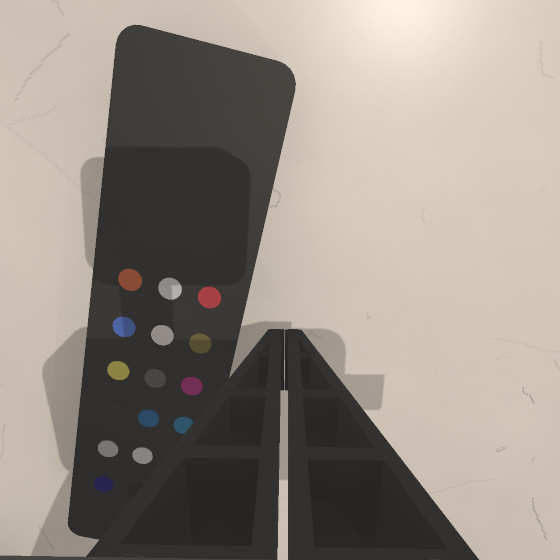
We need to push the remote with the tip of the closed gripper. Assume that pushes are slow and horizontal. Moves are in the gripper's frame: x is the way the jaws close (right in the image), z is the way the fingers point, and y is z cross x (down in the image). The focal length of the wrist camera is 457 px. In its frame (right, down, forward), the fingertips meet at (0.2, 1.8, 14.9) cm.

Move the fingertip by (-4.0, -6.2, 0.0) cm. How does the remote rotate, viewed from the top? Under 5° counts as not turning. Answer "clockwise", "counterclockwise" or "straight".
counterclockwise
